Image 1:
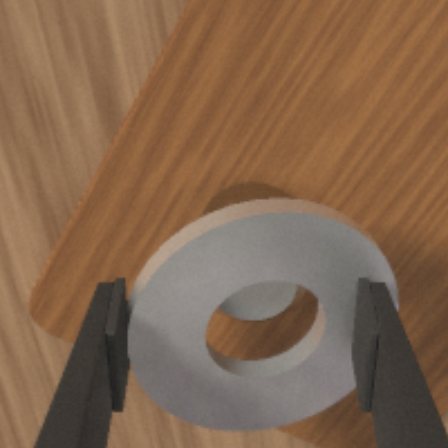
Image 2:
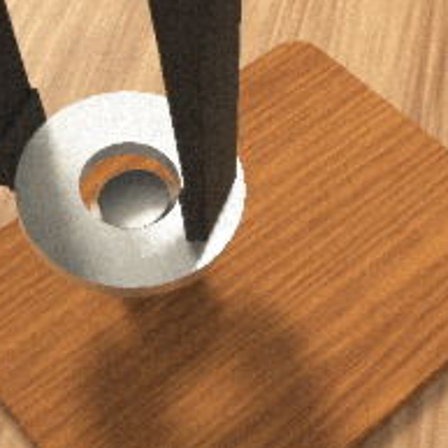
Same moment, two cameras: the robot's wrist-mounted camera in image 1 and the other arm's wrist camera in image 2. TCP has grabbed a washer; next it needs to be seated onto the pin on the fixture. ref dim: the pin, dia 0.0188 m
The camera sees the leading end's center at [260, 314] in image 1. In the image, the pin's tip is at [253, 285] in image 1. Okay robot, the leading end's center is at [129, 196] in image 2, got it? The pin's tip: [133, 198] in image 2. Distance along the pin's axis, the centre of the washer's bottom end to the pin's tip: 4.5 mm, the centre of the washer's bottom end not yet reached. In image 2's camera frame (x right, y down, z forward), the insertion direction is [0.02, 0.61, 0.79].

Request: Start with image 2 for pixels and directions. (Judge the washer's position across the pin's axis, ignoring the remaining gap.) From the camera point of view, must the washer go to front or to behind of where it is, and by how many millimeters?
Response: To behind, 2.7 mm

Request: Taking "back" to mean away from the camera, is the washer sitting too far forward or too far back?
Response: too far forward

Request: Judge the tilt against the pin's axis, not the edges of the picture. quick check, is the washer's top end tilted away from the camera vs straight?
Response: no

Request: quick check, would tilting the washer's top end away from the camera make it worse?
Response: no

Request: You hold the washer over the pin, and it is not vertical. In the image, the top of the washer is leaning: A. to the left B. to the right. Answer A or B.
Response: B

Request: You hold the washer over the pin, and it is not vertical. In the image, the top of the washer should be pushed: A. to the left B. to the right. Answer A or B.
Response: A

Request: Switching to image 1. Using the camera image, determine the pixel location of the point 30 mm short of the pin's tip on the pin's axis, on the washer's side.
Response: [256, 409]

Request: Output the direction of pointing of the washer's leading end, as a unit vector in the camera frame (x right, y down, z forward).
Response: [-0.20, -0.56, 0.80]

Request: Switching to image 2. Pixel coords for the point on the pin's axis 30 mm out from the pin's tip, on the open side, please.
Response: [108, 99]

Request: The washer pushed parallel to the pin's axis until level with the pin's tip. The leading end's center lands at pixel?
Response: [132, 209]

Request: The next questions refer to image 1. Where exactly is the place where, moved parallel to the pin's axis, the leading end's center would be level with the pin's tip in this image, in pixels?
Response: [259, 298]
